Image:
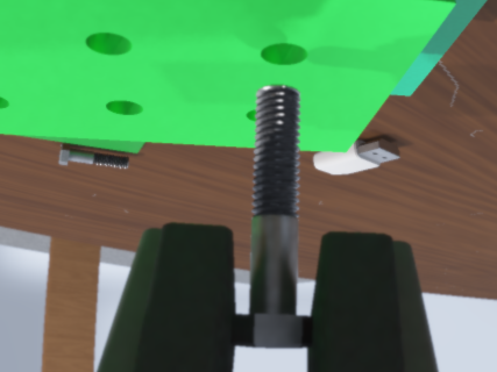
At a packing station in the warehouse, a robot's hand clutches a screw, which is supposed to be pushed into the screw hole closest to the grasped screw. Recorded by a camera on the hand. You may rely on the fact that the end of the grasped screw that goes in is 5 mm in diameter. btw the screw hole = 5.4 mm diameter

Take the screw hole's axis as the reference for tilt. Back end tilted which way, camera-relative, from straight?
Away from the camera.
